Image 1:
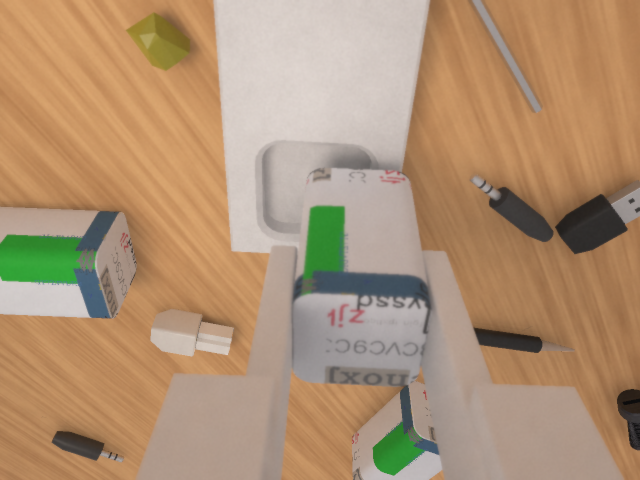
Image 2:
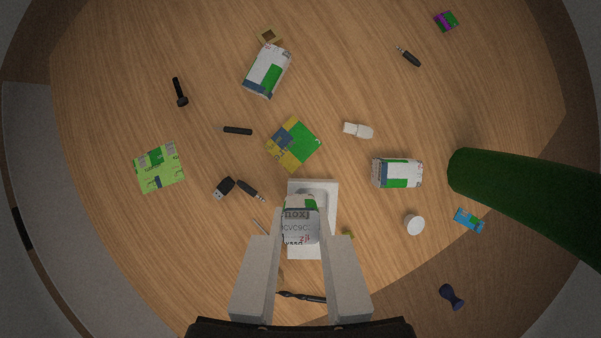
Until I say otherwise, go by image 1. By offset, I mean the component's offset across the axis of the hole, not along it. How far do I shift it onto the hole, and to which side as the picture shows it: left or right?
13.3 mm to the left
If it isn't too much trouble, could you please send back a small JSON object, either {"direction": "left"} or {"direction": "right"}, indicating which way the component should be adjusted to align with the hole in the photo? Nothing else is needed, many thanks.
{"direction": "left"}
